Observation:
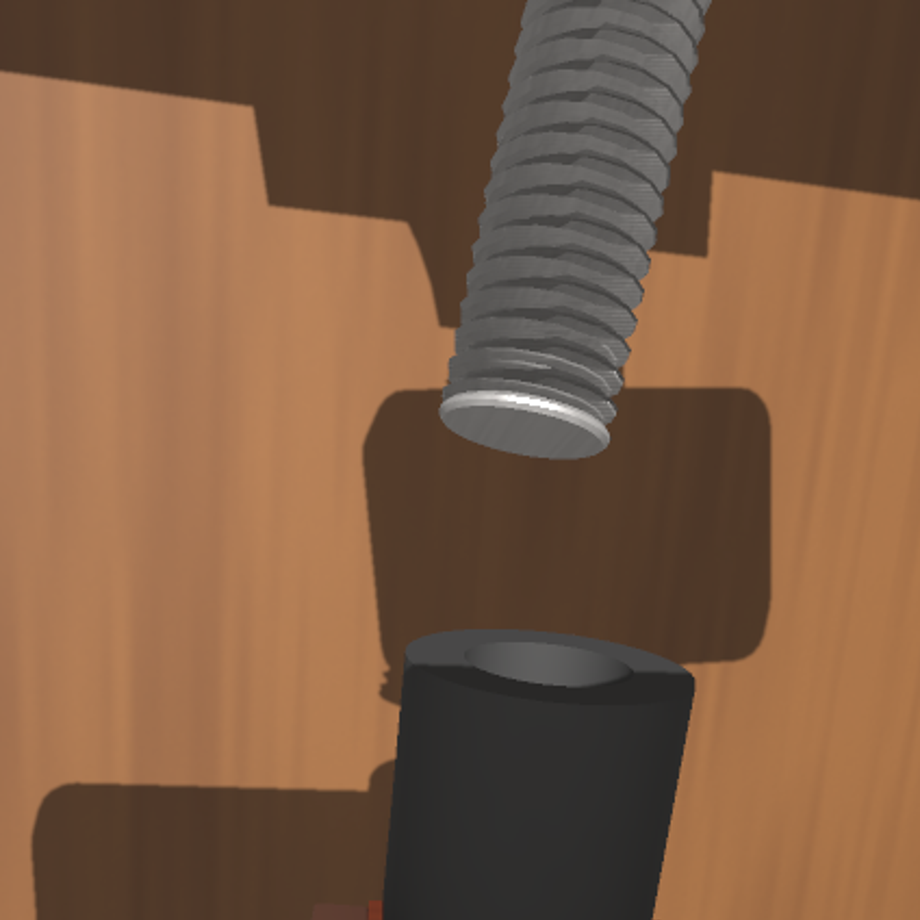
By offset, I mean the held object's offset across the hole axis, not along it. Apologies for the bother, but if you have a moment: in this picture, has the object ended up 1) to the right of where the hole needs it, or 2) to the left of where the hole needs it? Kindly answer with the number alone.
2

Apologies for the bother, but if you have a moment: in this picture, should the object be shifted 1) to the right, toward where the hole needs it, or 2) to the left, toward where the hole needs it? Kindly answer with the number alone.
1

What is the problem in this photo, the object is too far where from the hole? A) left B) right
A

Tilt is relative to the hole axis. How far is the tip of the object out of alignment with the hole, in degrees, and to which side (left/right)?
5 degrees, left

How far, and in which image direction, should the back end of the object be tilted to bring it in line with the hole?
5° to the left

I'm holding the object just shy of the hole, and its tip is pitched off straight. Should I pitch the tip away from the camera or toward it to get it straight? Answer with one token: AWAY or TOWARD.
AWAY

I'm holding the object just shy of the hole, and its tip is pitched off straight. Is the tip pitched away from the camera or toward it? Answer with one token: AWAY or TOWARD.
TOWARD

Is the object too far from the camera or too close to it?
Too close to the camera, by 6 mm.
